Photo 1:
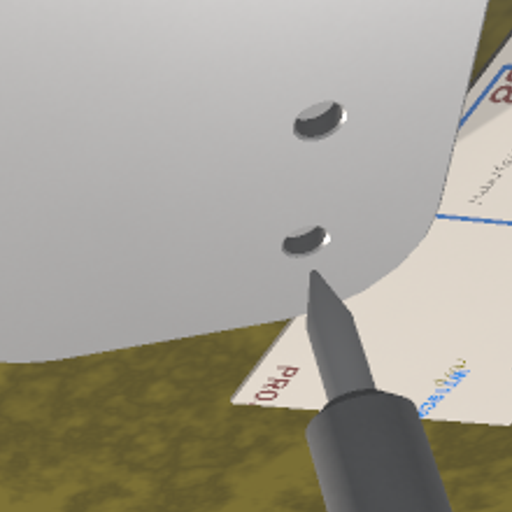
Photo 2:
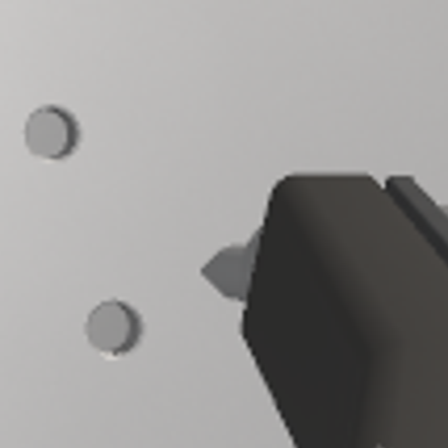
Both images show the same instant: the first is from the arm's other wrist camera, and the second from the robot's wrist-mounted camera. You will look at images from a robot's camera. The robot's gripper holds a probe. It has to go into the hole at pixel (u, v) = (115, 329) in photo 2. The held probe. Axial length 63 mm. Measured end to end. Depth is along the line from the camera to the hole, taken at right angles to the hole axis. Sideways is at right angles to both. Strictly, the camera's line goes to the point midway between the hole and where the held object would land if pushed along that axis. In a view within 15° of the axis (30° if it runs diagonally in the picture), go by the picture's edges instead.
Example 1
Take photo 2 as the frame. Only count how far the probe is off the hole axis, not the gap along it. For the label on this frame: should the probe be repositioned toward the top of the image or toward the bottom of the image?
Bottom
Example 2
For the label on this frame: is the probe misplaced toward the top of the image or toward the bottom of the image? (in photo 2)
Top
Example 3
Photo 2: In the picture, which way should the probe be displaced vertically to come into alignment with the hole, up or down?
Down
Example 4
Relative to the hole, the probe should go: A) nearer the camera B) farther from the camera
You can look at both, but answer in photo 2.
A
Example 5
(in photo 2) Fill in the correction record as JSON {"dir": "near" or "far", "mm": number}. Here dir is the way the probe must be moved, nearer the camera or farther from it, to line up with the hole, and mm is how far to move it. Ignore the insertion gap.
{"dir": "near", "mm": 1}
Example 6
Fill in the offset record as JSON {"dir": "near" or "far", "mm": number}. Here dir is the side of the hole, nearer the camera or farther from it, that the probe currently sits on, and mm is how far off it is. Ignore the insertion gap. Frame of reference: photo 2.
{"dir": "far", "mm": 1}
